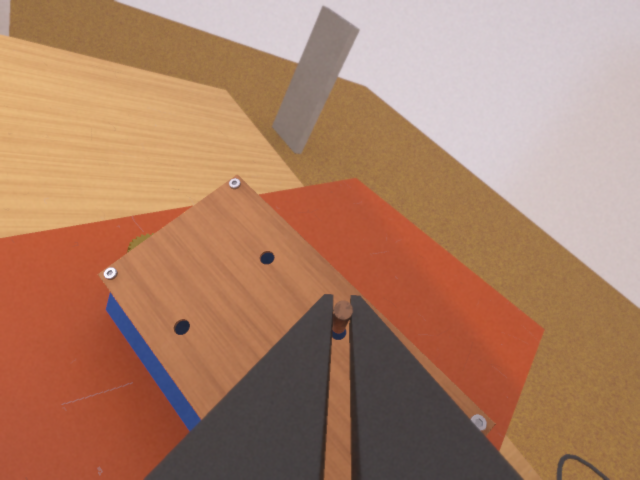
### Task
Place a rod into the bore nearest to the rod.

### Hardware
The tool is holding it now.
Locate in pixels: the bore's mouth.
(338, 331)
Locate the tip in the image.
(338, 326)
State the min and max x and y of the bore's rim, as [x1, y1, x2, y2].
[329, 323, 346, 340]
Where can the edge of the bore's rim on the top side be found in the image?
(338, 323)
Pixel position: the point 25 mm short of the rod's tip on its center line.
(340, 319)
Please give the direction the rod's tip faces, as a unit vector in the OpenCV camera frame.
[0.01, 0.31, 0.95]
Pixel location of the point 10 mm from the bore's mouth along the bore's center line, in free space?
(338, 326)
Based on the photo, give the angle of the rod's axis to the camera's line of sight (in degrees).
6
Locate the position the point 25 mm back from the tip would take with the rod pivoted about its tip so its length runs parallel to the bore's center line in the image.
(338, 308)
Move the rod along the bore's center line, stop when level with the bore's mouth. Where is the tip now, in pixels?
(338, 334)
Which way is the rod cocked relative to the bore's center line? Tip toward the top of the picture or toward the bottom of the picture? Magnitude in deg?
10° up
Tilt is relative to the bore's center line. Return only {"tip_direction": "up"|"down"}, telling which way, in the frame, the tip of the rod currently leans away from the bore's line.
{"tip_direction": "up"}
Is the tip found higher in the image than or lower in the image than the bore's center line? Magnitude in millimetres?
1 mm lower
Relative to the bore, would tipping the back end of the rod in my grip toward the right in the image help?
No
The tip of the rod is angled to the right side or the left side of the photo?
It is angled to the left side.
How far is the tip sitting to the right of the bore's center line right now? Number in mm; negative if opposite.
0
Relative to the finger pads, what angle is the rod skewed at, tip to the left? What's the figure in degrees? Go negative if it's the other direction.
1
